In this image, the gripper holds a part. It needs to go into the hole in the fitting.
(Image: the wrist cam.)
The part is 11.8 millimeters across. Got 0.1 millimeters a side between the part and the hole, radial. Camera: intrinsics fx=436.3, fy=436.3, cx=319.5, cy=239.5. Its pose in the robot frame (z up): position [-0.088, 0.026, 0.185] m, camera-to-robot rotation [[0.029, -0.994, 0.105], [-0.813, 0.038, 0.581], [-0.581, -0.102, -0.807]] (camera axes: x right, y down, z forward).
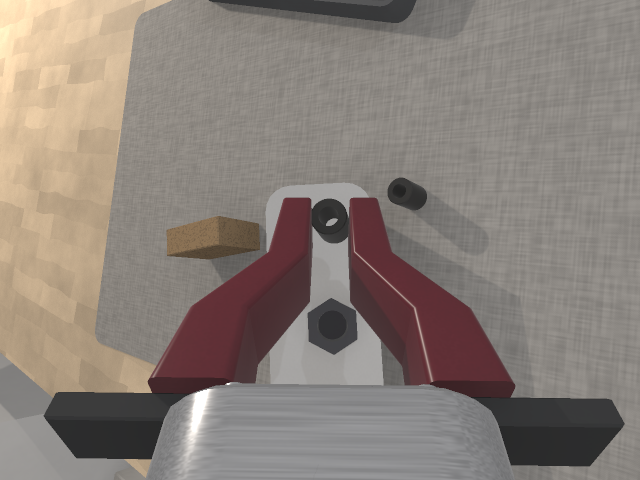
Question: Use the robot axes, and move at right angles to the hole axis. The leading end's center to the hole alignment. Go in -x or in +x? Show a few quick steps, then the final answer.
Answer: Move right ≈ -0.8 mm, along [0.03, -0.83, -0.56]
Move down in the image ≈ 35.2 mm, along [-1.00, -0.05, 0.03]
x: -0.8 × 0.03 + 35.2 × -1.0 = -35.2 mm
=> -x
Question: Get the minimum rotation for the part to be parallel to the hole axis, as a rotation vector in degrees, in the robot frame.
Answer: [7, -1, -1]
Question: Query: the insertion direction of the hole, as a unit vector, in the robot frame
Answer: [-0.05, 0.56, -0.83]
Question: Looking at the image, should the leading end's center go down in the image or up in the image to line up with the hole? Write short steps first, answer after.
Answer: Leading end at (334,227), hole at (332,326)
Gap along the axis ≈ 22.7 mm
Pushed straight in, it lands at (334,237)
Its miss has a component of 88.4 px up in the image
Scale that way ≈ 2.51 px/mm
Offset = 88.4 / 2.51 = 35.2 mm
=> Down
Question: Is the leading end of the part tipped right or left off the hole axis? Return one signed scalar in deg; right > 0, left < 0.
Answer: 7
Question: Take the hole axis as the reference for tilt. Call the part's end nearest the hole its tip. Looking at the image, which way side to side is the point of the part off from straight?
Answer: Right
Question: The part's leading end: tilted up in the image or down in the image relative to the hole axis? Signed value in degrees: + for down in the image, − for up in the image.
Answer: 1
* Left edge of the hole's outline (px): (317,326)
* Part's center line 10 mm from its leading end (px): (331,220)
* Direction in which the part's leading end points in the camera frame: [0.15, 0.18, 0.97]
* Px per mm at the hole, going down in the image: 2.6
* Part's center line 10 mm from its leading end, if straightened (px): (334,221)
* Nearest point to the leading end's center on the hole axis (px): (332,328)
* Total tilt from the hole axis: 7 degrees
